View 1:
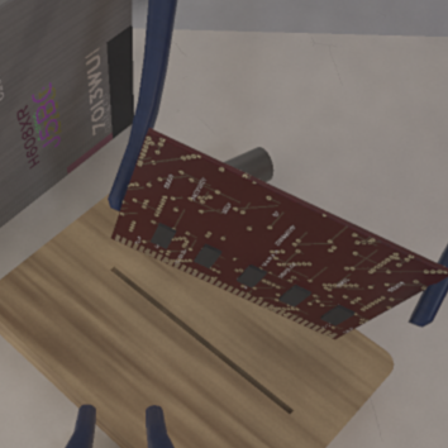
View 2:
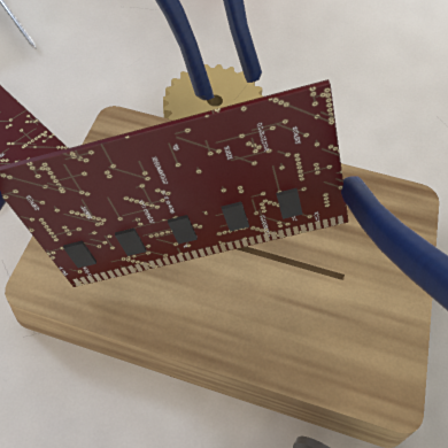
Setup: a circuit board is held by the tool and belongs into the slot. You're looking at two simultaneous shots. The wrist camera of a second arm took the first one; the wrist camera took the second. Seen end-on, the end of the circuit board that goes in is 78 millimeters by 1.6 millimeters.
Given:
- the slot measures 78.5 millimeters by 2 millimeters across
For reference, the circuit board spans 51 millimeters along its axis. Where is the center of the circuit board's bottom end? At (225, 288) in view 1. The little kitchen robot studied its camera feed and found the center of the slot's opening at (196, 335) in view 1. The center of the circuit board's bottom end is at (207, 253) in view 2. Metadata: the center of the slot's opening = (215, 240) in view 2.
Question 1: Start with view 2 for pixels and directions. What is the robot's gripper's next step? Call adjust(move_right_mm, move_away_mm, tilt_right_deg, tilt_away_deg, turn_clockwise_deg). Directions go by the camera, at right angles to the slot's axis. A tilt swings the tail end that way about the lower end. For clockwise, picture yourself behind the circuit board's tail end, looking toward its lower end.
adjust(2.0, 12.3, 17, -3, 24)
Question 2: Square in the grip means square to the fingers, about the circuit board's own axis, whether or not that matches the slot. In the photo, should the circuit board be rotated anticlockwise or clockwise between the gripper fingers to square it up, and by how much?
It should be rotated 6.1° clockwise between the fingers.
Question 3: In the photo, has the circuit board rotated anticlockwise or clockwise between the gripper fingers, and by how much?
It has rotated 6.1° anticlockwise between the fingers.
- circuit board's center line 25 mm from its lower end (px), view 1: (257, 253)
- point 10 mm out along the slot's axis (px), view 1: (198, 320)
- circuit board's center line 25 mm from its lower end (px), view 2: (183, 199)
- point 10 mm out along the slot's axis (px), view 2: (217, 223)
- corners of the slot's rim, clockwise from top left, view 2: (101, 204), (340, 273), (339, 279), (98, 209)
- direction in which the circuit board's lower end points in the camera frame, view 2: [0.26, 0.66, 0.70]
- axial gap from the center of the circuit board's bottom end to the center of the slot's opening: 14 mm
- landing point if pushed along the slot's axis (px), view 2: (204, 276)
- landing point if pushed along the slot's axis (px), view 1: (219, 311)
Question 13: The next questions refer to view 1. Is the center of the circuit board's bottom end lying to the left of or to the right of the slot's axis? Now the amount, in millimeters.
6 mm right
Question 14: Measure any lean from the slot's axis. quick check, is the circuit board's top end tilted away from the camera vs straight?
no
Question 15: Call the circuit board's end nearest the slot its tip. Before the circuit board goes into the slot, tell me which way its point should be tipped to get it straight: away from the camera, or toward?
Toward
